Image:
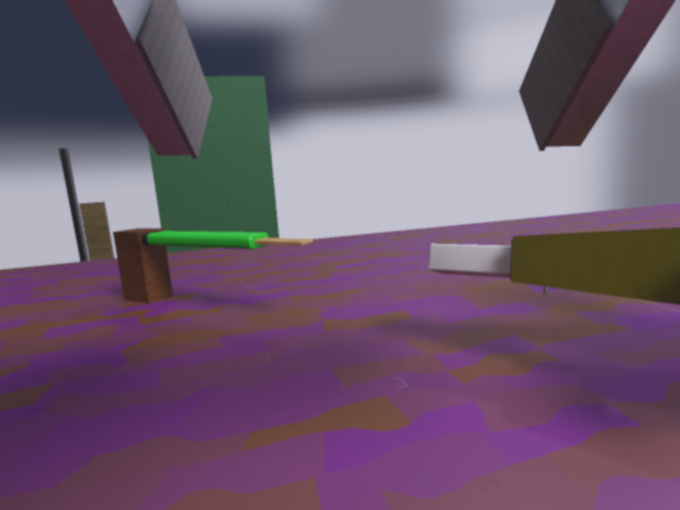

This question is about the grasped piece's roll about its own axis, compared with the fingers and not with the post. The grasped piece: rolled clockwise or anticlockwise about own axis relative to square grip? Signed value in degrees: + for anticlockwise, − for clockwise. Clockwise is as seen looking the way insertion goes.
-7
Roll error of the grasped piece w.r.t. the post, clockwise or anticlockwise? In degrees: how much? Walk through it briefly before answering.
Across its leading end, its midline runs from (434, 271) to (436, 247)
Matched to the post, that would run from (436, 271) to (435, 247)
So it's rolled about 19° clockwise
Final answer: 19 degrees clockwise
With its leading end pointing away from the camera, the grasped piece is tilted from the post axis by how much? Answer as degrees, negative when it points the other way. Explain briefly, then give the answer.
Leading end at (435, 259)
20 mm back along its center line: (499, 262)
If it were straight, that would be at (499, 262)
The difference has a component of 0.0 px further from the camera
At about 0.51 px/mm, that's 0.0 / 0.51 = 0.0 mm
Its rear end leans asin(0.0 / 20) = 0° that way
Final answer: 0
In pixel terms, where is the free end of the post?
(307, 242)
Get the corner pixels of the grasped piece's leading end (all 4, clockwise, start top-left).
(430, 243), (442, 250), (440, 273), (428, 269)
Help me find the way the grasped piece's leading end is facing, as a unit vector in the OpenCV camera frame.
[-0.87, -0.04, 0.49]
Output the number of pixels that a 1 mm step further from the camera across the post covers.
1.5
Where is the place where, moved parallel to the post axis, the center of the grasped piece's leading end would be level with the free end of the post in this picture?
(308, 253)
